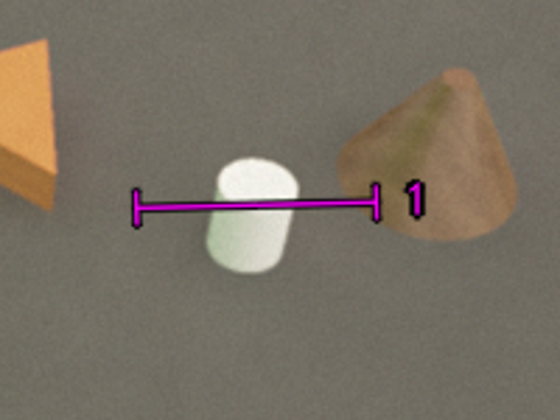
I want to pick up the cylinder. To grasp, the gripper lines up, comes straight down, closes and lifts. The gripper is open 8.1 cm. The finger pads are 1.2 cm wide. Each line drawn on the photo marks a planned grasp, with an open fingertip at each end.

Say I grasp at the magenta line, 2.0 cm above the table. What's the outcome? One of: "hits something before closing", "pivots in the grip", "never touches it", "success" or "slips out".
success
